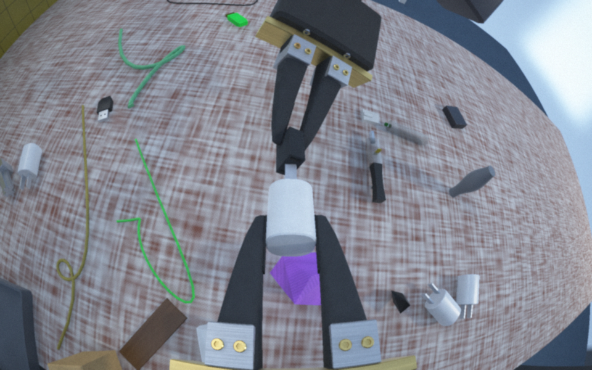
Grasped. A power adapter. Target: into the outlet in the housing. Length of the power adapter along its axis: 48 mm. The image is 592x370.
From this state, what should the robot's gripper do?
Swing the power adapter's tail end 5° to the far side, pivoting on its tip. Turn it 27° clockwise, as seen from its tail end. Shift the power adapter 3.2 mm to the near side. Then slide it straight in.

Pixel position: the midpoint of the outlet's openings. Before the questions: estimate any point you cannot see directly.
(290, 166)

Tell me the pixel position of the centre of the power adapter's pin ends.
(290, 172)

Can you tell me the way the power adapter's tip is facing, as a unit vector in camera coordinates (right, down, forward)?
[-0.03, -0.76, 0.65]

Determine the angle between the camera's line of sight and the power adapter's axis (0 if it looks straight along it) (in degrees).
46

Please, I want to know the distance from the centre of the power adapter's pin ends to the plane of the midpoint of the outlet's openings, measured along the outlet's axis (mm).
2.2

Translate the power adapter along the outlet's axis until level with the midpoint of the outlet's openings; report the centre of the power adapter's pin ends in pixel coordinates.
(290, 169)

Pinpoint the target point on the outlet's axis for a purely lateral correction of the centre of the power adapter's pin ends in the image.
(290, 169)
